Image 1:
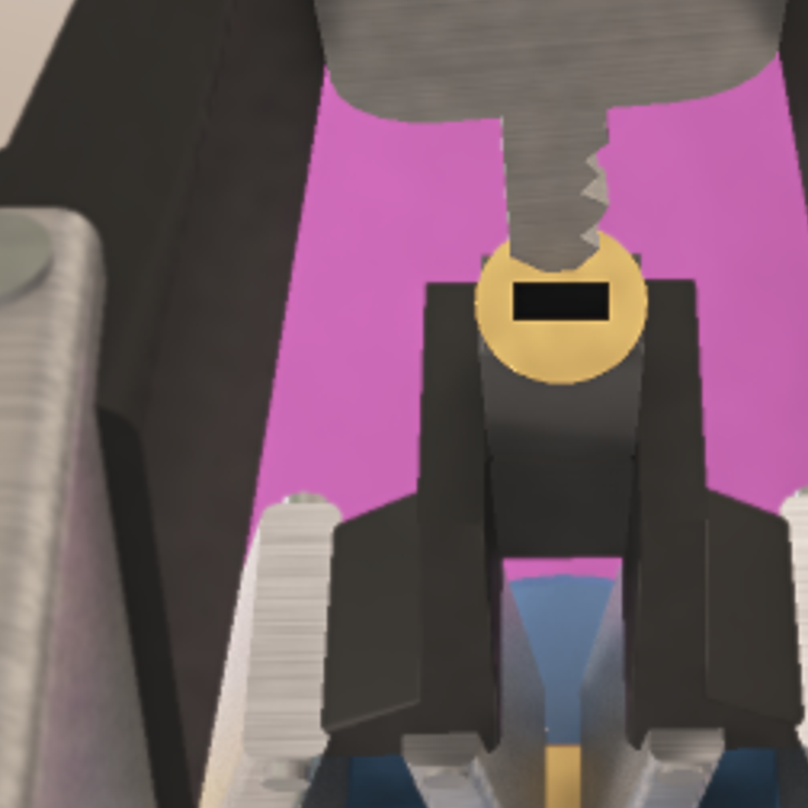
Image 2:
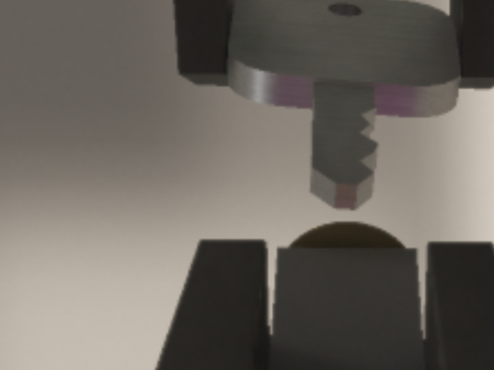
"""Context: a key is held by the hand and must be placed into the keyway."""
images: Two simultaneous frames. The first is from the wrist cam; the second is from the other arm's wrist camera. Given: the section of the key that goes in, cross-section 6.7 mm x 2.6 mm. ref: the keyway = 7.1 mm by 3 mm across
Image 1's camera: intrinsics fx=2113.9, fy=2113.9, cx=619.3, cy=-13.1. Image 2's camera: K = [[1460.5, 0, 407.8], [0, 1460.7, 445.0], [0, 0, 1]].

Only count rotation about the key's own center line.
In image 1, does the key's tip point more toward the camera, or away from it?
away
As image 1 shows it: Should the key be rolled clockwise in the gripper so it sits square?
yes
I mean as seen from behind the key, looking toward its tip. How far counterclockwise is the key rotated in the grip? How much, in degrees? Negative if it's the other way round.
4.8
